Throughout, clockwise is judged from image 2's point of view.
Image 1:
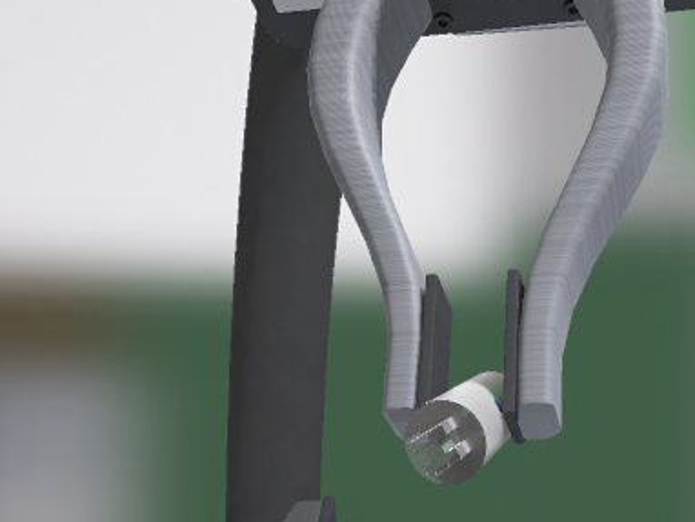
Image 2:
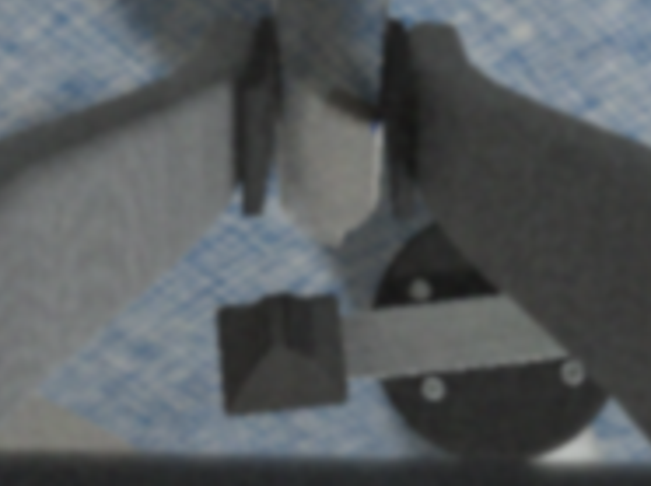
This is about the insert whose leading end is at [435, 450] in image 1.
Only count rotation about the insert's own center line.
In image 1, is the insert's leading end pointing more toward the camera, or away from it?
toward
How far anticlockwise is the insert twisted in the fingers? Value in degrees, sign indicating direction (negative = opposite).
-28
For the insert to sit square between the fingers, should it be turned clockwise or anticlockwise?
anticlockwise
